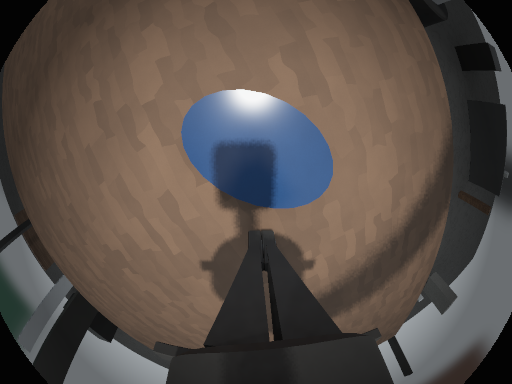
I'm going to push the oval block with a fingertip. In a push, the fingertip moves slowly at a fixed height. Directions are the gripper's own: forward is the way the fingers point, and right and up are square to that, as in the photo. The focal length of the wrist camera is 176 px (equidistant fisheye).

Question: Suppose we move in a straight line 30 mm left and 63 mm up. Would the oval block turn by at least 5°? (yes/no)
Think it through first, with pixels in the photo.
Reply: The push goes from (260, 234) to (219, 155).
In the photo, it goes mostly up.
The center of mass is at (260, 150).
The push's line passes left of the center of mass.
Pushing up, left of the center of mass, turns it clockwise.
Answer: yes

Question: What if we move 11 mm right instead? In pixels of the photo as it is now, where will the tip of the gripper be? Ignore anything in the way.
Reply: (274, 234)

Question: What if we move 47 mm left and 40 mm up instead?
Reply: (198, 187)

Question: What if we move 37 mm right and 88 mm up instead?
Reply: (318, 123)
